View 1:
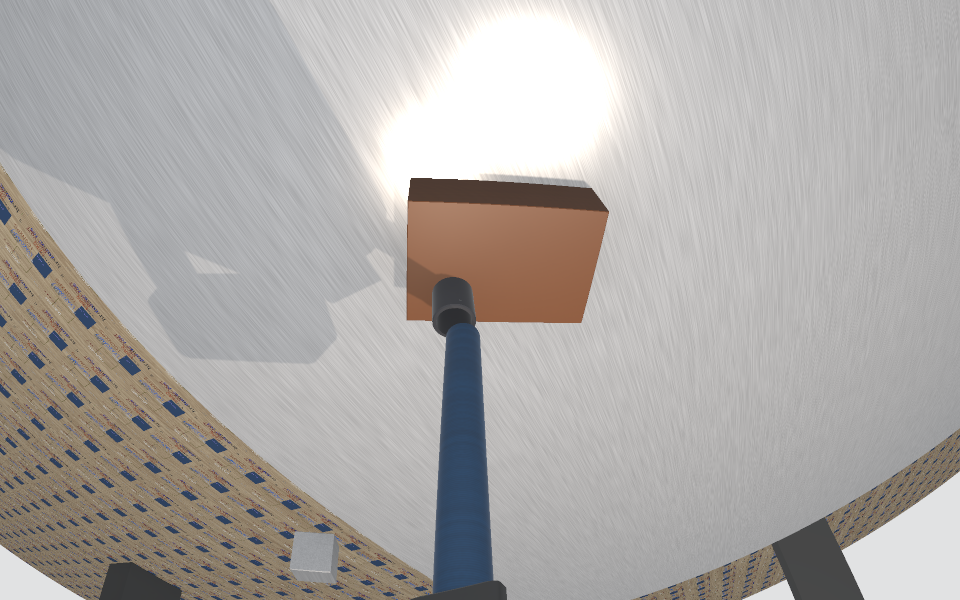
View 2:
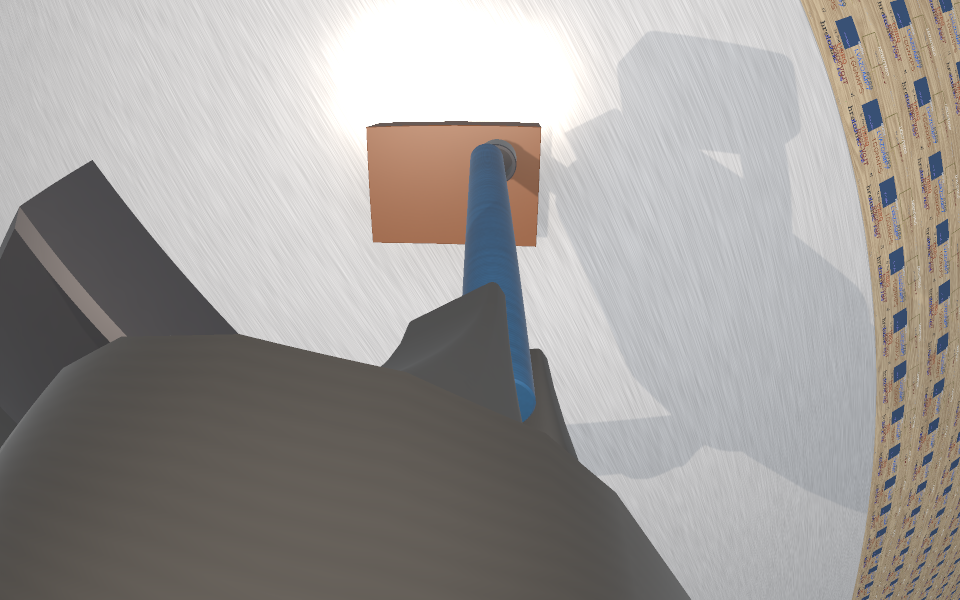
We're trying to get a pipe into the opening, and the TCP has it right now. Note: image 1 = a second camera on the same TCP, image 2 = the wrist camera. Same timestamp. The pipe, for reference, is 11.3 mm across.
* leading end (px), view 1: (463, 337)
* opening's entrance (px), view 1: (454, 322)
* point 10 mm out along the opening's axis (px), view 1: (455, 341)
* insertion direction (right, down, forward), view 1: [-0.09, -0.58, 0.81]
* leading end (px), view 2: (486, 159)
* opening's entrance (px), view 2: (495, 164)
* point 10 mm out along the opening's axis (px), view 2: (494, 169)
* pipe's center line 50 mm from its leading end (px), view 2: (489, 219)
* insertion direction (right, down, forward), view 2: [0.07, -0.43, 0.90]
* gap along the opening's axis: 4.8 mm
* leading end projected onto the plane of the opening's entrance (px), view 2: (487, 157)
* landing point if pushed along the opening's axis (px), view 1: (462, 328)
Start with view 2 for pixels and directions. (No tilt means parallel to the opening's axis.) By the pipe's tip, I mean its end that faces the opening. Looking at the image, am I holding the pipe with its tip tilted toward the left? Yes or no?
Yes
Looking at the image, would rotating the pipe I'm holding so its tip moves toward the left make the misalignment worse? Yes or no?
Yes
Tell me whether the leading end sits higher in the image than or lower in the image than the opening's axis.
higher
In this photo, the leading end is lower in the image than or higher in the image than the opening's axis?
higher
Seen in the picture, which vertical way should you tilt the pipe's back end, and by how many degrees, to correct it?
Up, 8.8°
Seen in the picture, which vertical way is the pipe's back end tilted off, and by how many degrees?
Down, 8.8°
